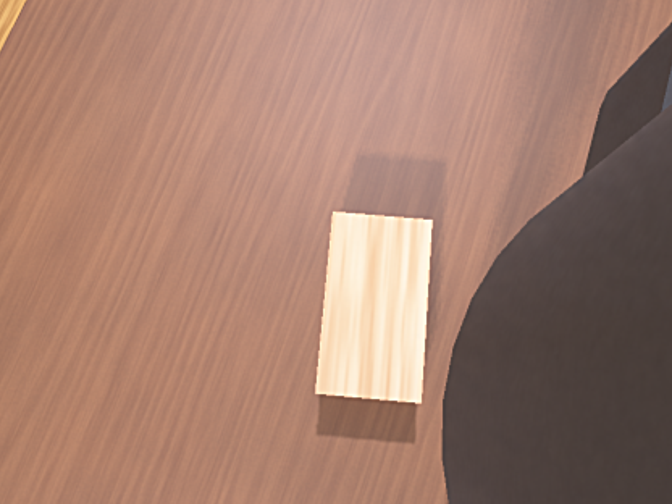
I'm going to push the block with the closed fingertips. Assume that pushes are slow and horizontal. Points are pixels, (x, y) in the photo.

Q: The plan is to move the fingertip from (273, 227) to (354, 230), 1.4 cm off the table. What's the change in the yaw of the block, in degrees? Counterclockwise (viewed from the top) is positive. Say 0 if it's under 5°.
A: -18
